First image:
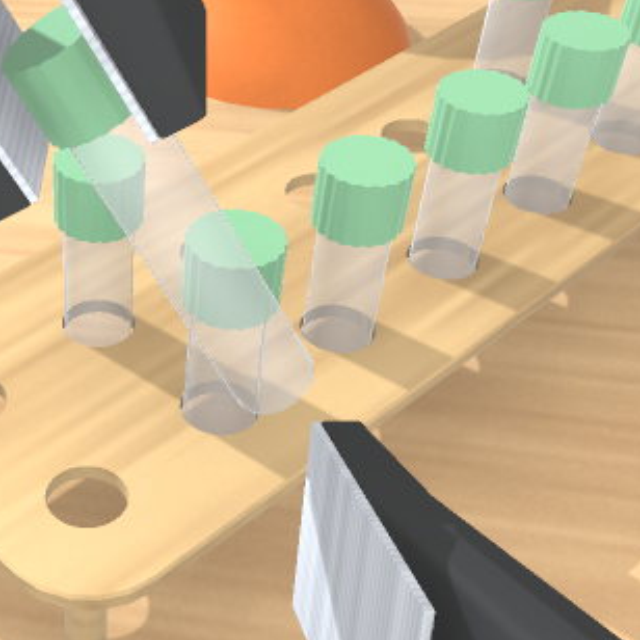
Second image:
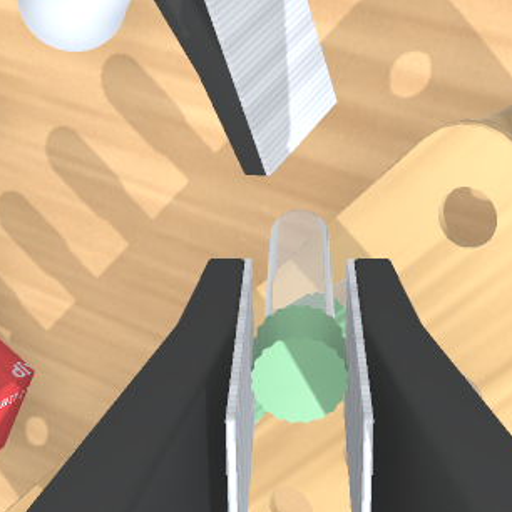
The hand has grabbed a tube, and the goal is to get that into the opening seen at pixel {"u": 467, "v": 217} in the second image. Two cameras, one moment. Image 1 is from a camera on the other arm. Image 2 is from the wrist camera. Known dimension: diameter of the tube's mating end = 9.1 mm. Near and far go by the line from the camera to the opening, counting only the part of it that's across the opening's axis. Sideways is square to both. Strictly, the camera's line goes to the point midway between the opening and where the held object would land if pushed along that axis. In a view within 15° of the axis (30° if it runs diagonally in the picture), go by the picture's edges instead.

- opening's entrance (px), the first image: [86, 496]
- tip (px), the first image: [278, 386]
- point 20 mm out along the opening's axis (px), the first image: [86, 372]
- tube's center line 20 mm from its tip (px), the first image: [192, 252]
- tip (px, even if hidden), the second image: [299, 235]
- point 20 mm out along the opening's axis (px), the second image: [413, 251]
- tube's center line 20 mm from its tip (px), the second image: [299, 286]
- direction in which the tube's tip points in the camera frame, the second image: [0.00, -0.40, 0.92]
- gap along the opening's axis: 17 mm
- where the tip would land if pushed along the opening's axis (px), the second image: [350, 209]
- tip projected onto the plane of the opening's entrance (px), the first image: [263, 490]
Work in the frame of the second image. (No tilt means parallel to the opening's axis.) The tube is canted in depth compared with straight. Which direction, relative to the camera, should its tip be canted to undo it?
Toward the camera
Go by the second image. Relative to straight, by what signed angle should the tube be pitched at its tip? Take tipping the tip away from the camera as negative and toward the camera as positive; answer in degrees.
+24°
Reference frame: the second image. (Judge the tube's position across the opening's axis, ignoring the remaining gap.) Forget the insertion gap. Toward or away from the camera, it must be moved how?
Toward the camera
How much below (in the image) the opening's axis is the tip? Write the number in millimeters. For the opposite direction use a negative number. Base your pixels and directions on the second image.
-10
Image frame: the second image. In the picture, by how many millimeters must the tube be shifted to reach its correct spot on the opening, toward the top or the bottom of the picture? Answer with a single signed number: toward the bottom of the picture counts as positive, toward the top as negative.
+10 mm
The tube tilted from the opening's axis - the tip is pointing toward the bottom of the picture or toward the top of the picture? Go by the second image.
up
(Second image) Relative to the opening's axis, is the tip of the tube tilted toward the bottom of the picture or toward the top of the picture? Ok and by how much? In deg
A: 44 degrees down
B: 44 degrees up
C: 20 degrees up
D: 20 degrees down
C
